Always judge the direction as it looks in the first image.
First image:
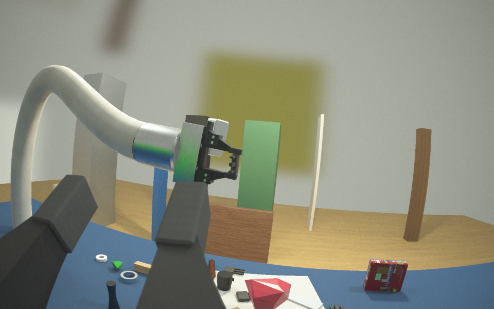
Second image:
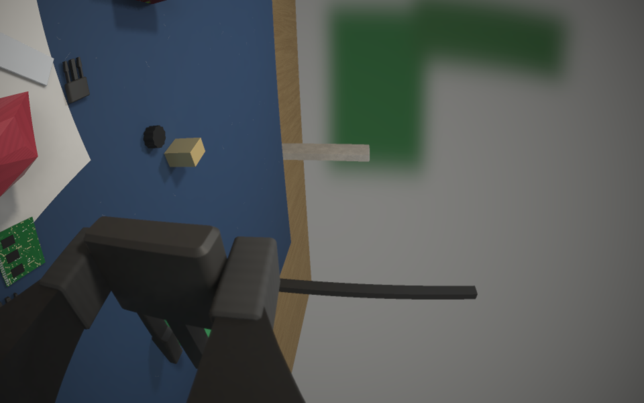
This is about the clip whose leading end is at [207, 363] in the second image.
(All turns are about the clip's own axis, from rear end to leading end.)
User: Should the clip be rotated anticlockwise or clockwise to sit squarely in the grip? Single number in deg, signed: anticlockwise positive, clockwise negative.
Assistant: -7
